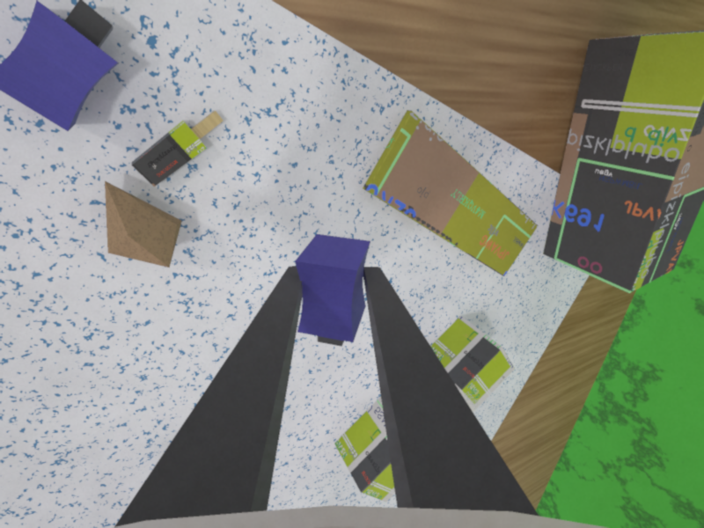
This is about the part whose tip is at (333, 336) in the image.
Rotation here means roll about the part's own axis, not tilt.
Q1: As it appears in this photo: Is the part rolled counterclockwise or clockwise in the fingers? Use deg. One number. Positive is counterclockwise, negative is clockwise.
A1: -15

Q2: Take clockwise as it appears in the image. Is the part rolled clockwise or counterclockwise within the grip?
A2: Clockwise

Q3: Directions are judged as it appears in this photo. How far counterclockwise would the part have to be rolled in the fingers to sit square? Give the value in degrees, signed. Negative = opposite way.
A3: 15

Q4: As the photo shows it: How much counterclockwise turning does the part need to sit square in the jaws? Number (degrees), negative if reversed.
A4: 15
